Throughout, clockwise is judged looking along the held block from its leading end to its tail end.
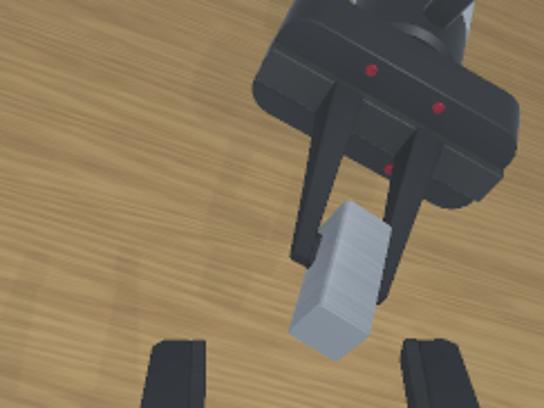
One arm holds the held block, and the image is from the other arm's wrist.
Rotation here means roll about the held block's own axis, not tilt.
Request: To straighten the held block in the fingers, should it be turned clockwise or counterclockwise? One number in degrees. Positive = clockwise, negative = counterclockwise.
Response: -6
